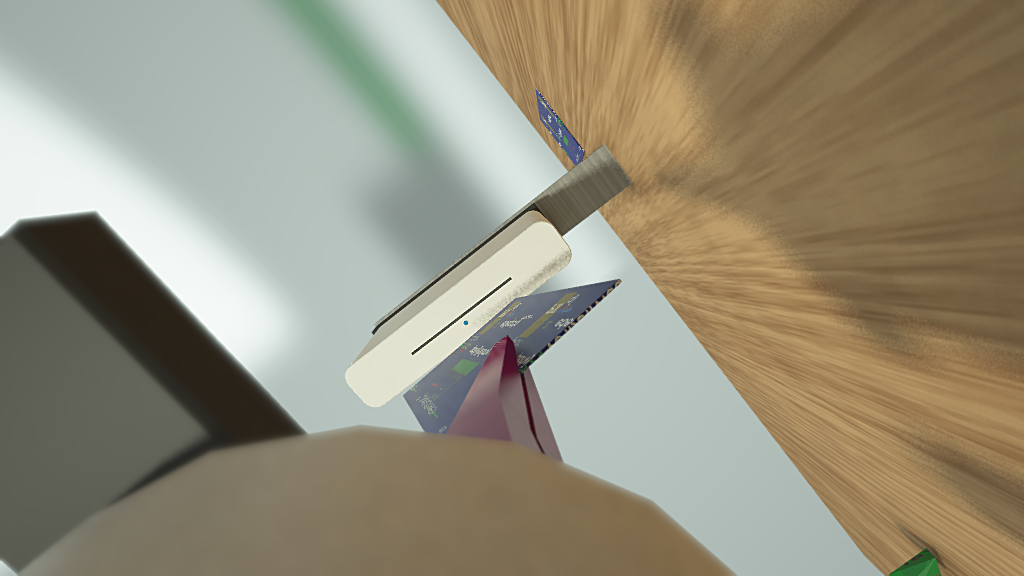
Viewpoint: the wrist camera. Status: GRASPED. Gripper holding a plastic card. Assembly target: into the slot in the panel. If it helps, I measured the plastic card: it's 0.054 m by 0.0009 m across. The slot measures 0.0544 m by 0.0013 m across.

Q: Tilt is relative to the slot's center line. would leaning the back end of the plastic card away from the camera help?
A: yes
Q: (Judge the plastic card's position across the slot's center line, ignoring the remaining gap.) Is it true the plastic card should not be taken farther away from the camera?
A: Yes
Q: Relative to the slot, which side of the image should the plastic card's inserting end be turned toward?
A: Right
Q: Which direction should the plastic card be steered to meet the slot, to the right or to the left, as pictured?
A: It should be steered to the left.
